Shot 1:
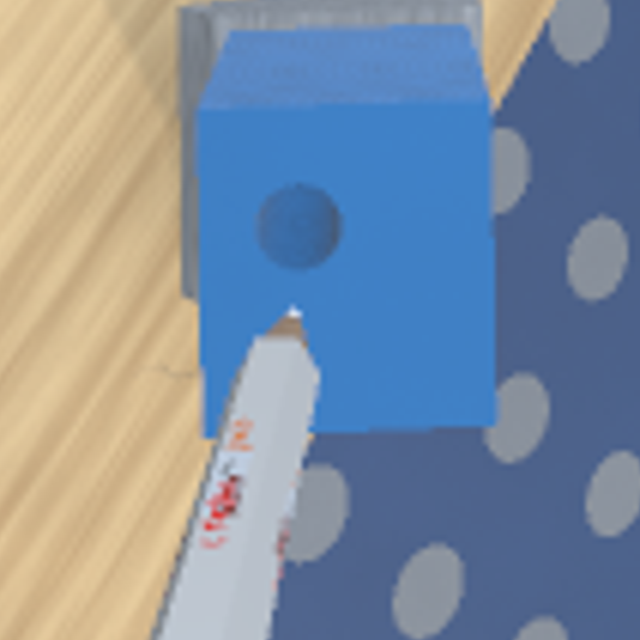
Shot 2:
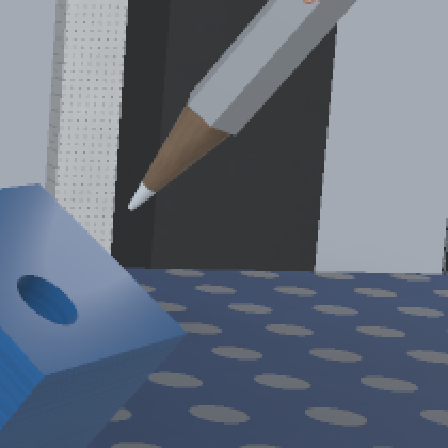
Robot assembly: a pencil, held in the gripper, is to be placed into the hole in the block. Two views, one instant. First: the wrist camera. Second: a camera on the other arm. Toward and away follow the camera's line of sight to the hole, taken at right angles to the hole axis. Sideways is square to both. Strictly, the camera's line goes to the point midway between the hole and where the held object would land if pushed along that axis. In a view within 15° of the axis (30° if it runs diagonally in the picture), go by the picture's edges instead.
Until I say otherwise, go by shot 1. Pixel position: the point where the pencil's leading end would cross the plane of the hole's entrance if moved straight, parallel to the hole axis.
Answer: (300, 259)

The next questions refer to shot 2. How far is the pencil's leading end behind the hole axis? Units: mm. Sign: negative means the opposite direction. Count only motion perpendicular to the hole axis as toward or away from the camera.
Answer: 4

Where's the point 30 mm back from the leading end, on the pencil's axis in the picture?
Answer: (258, 61)

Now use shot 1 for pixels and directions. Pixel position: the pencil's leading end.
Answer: (294, 312)

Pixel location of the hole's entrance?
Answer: (298, 227)

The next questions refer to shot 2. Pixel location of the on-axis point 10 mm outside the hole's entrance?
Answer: (81, 256)

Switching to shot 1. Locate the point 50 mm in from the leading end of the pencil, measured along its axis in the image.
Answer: (243, 502)

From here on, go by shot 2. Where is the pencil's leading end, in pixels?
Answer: (130, 208)

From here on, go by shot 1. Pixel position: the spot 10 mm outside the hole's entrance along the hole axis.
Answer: (295, 251)

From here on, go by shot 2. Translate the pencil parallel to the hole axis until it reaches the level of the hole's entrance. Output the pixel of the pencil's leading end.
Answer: (61, 295)

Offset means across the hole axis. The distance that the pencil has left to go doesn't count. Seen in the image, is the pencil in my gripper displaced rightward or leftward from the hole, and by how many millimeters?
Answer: Rightward, 1 mm

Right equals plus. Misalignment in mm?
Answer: 1 mm

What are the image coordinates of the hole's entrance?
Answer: (47, 299)
